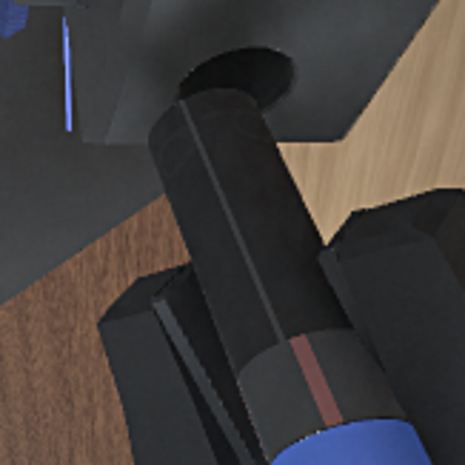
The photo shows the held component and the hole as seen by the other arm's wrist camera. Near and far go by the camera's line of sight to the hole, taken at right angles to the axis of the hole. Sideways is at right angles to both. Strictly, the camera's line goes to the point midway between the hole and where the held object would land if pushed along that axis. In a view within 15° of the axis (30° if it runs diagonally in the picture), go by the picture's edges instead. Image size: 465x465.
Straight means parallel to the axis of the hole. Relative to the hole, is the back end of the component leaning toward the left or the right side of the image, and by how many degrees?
Toward the right side, 8 degrees
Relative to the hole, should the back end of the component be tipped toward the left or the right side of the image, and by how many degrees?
Toward the left side, 8 degrees
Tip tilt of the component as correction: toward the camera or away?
As correction, the tip should be tilted 3° toward the camera.
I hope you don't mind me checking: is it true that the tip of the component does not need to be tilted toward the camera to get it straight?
No
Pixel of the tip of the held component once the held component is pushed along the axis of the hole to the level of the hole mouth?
(192, 86)
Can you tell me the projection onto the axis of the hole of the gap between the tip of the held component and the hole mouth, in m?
0.005 m
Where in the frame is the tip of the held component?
(201, 126)
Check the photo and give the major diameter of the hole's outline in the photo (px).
119 px
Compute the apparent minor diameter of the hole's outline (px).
67 px
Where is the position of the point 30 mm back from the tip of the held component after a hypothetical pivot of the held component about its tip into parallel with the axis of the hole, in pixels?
(264, 419)
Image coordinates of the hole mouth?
(235, 88)
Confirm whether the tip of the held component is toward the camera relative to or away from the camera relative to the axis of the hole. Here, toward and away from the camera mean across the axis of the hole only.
Toward
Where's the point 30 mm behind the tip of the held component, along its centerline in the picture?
(319, 400)
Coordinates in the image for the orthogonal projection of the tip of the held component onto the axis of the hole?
(245, 128)
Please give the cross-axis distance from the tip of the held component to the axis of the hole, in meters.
0.004 m
